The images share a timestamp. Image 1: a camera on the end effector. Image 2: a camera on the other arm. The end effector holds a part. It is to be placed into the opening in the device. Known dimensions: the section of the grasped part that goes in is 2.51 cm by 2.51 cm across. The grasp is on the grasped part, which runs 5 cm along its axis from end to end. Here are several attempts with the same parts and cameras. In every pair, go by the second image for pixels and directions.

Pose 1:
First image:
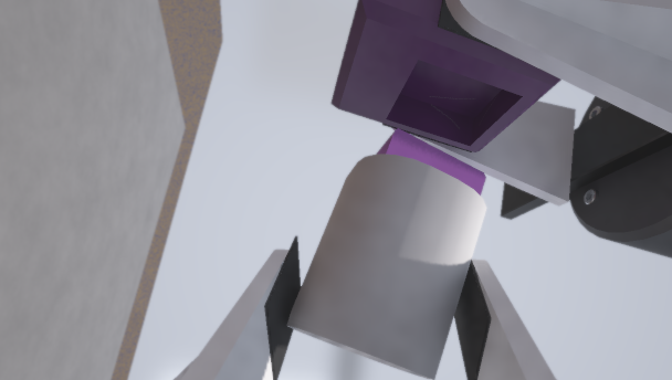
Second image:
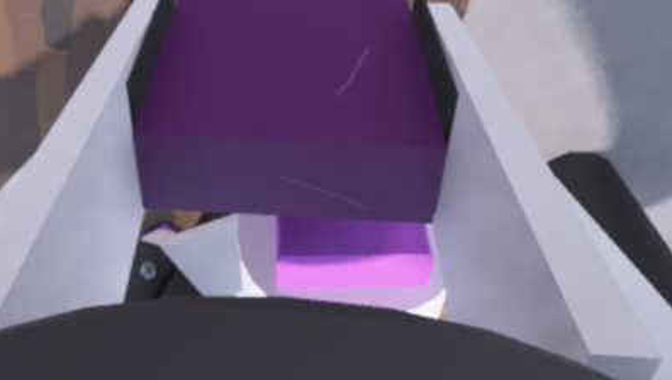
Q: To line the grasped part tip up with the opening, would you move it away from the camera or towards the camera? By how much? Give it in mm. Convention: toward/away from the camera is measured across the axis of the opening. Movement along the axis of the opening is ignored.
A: towards, 2.1 mm
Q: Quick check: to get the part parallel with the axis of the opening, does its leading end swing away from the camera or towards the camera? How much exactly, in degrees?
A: away, 8.6°
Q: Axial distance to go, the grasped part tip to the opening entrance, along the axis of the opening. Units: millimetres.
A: 13.6 mm

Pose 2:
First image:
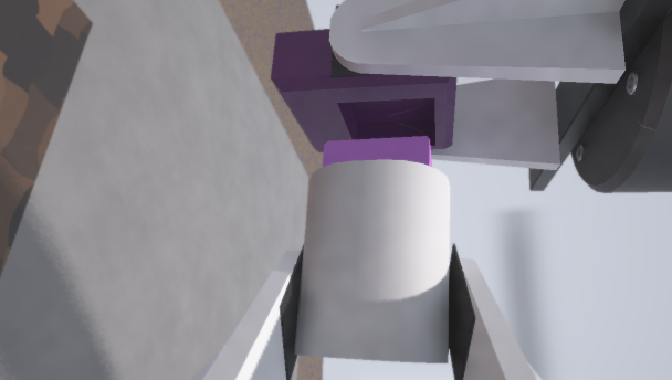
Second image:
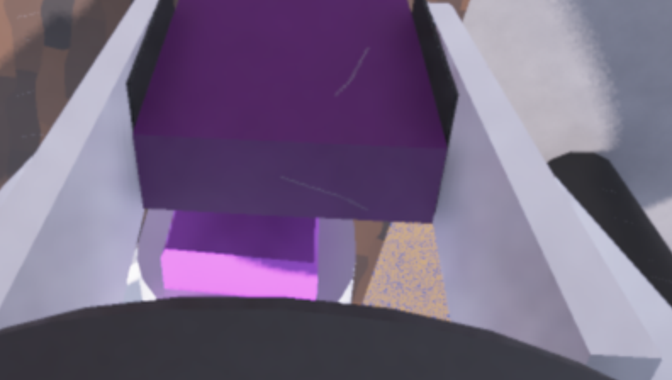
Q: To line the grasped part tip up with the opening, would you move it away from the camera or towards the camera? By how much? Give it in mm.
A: towards, 0.4 mm
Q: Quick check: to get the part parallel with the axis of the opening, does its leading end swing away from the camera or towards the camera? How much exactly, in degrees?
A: towards, 0.2°
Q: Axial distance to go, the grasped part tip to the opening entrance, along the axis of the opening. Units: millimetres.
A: 15.2 mm
